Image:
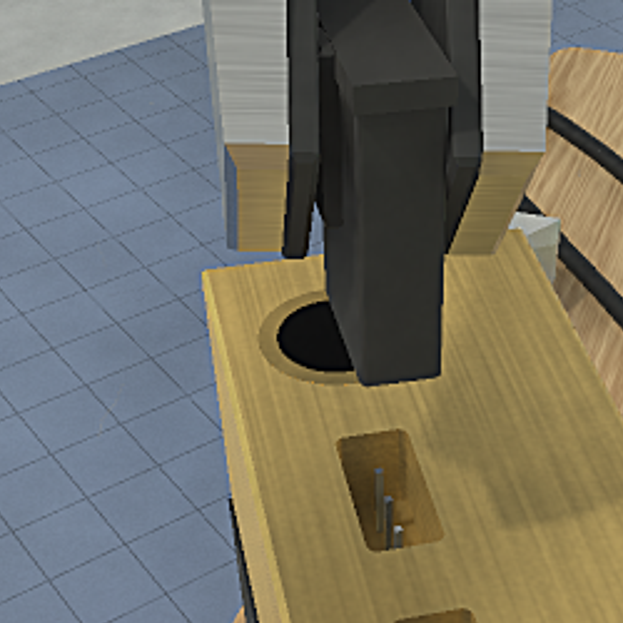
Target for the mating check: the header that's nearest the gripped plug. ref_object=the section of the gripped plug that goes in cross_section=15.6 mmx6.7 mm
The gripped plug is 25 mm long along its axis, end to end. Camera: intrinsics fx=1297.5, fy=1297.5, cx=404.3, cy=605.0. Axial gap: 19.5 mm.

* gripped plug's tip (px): (380, 332)
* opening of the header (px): (388, 487)
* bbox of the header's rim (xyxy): [333, 427, 447, 553]
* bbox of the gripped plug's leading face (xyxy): [324, 280, 442, 390]
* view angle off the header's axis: 47°
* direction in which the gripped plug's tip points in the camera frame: [-0.01, 0.71, 0.70]
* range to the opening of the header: 12.5 cm
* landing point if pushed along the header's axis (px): (383, 501)
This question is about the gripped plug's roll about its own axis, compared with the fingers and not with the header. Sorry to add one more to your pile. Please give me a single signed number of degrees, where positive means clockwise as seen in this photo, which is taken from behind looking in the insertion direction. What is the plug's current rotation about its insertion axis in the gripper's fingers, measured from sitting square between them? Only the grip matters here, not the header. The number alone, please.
-8
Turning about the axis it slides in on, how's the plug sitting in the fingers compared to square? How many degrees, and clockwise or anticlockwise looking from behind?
8 degrees anticlockwise
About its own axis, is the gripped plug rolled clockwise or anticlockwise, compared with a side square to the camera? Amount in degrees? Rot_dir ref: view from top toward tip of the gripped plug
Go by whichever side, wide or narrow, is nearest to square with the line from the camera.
12° anticlockwise
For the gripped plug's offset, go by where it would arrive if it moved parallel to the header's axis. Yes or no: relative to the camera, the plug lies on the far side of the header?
No
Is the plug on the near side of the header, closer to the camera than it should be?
Yes
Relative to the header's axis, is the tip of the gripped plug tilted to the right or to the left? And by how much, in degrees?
0°
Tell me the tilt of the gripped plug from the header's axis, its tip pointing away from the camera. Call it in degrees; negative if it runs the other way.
-4
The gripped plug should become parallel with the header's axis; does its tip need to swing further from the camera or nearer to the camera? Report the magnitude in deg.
4° further
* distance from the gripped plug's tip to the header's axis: 1.9 mm
